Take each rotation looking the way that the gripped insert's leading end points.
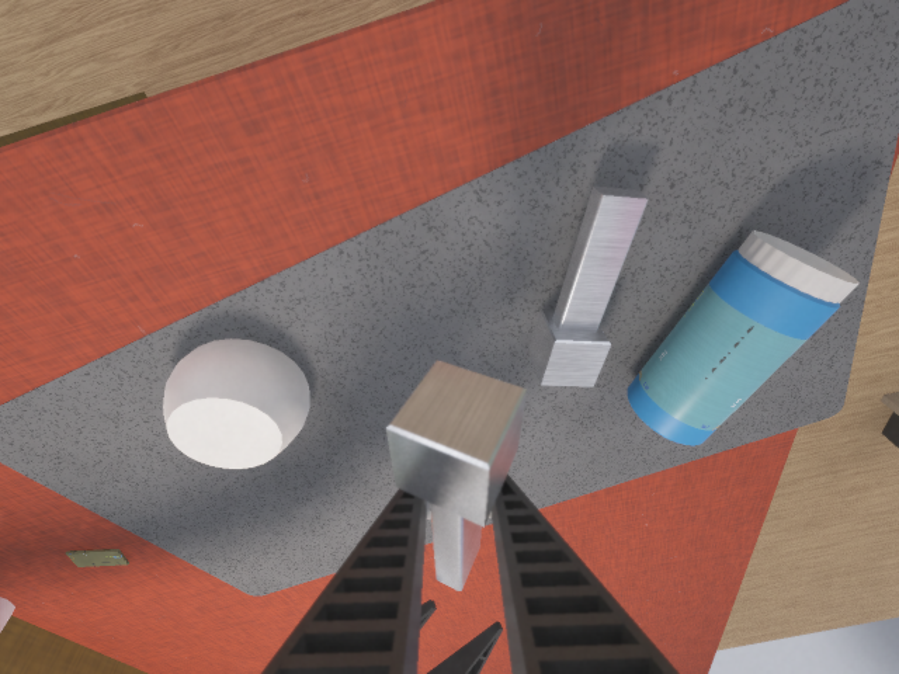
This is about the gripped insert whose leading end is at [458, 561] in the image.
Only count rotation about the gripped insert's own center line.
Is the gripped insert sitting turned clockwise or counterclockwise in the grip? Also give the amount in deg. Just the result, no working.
27° clockwise

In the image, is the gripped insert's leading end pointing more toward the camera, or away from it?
away

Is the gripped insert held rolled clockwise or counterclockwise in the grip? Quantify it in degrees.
27° clockwise
